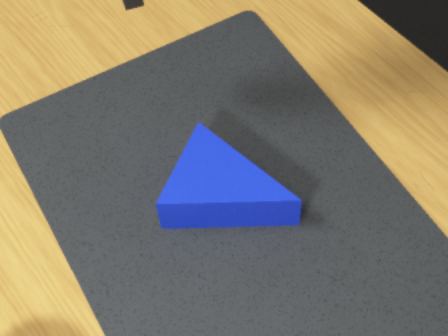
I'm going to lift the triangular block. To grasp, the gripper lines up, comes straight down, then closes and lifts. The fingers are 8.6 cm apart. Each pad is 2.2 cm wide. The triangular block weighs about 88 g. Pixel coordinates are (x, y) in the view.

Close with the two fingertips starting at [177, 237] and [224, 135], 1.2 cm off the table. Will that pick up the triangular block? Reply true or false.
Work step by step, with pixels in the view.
Way in: clear.
The fingers overlap it by 2.1 cm from their tips.
Width at the pads: 6.5 cm
Once gripped, the pads press on it about 20° from head-on.
Weight: about 88 g
Center of mass: [219, 187], 1.4 cm horizontally from the middle of where it's gripped
The pads can hold that.
Answer: true
